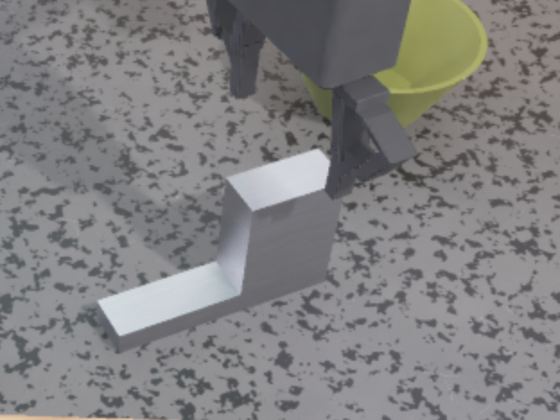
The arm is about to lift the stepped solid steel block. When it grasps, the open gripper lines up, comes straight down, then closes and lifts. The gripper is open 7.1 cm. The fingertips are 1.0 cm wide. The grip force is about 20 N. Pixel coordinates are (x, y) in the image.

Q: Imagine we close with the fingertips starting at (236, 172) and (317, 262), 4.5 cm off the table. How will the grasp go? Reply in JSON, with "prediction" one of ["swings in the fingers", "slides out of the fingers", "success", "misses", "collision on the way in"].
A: {"prediction": "success"}
